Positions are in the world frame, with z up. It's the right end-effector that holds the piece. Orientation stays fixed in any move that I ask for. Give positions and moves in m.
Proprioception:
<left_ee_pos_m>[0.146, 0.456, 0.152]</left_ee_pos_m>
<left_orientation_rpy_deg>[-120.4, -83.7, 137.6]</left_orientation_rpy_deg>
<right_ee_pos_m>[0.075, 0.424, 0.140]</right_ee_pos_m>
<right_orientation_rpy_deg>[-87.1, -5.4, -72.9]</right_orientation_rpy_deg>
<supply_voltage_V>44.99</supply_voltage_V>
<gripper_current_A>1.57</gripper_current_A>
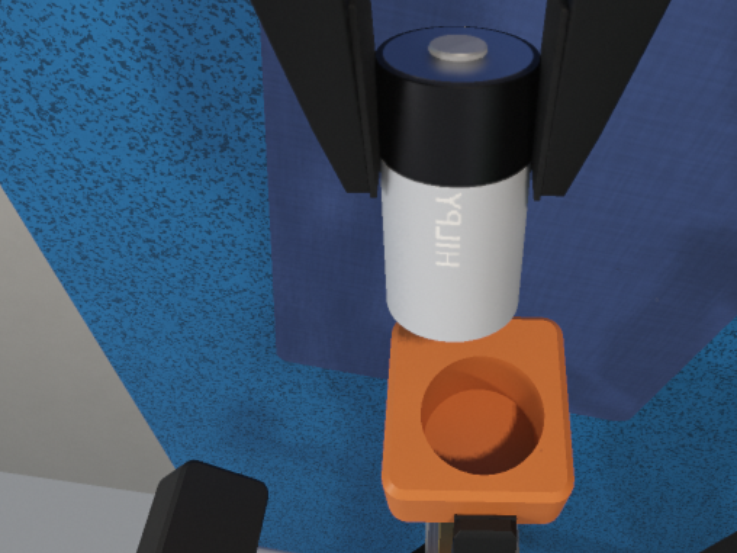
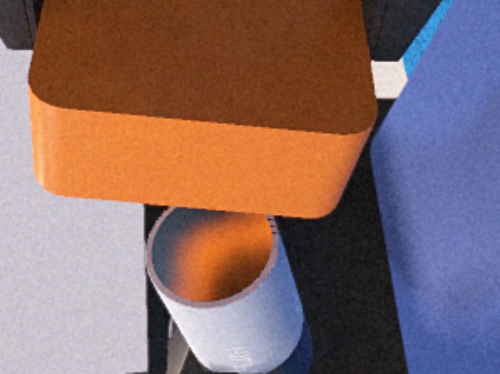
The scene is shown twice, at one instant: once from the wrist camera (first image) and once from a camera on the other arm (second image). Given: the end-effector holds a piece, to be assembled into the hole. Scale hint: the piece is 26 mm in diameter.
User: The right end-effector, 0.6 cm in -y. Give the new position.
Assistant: [0.075, 0.418, 0.140]
